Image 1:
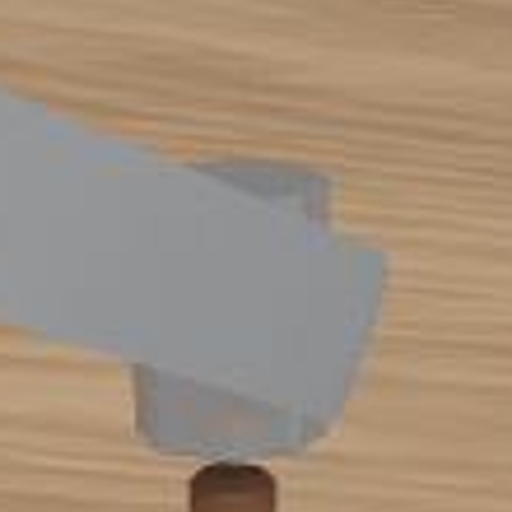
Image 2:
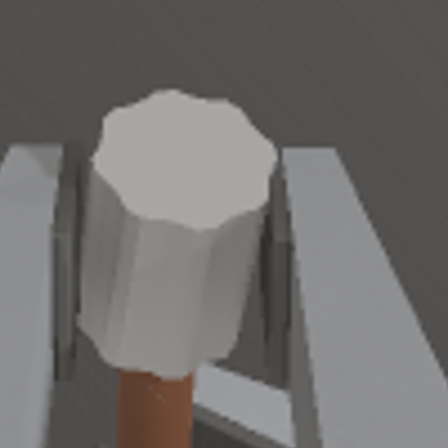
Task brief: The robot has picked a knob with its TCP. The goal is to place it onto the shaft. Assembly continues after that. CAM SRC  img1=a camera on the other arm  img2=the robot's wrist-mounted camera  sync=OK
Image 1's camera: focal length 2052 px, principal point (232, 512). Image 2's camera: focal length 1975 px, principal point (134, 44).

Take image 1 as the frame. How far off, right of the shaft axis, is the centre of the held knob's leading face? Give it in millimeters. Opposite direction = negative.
-0.1

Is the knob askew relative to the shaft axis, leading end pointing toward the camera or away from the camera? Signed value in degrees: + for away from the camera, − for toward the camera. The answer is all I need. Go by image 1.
6

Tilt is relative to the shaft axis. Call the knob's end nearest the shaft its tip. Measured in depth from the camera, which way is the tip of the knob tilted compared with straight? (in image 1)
Away from the camera
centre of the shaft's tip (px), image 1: (232, 470)
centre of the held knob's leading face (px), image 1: (232, 431)
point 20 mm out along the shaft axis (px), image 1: (232, 226)
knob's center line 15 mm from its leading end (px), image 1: (229, 252)
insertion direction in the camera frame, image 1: [0.00, 0.97, 0.26]
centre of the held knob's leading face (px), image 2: (157, 310)
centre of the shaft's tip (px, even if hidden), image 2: (157, 333)
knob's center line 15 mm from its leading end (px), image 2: (177, 203)
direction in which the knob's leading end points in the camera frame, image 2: [-0.11, 0.71, 0.70]
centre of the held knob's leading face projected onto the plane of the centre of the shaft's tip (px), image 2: (156, 333)
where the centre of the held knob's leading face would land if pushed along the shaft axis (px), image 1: (232, 470)

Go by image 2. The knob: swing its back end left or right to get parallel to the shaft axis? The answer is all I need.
left
